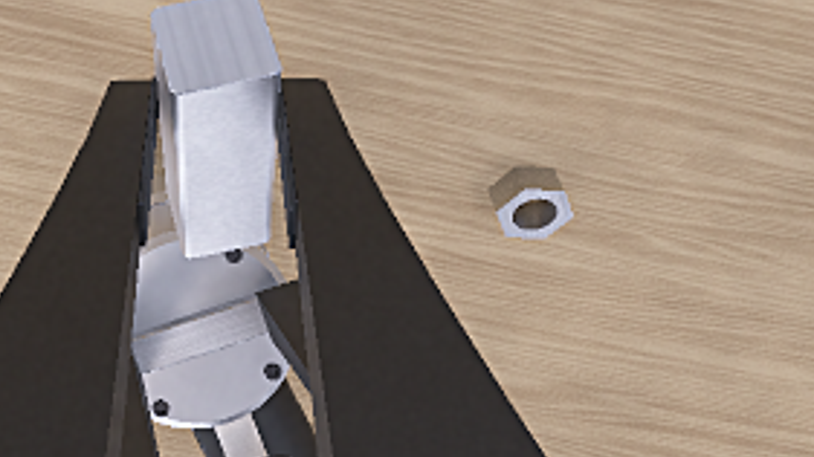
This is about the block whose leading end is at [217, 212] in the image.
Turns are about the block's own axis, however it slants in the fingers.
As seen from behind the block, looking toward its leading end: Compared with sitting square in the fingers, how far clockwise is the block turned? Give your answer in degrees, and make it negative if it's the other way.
-13

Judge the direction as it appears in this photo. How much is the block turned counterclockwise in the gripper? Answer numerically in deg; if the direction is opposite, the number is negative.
13

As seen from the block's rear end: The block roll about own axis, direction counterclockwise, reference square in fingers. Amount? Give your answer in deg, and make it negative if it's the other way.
13

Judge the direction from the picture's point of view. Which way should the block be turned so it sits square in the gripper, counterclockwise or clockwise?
clockwise
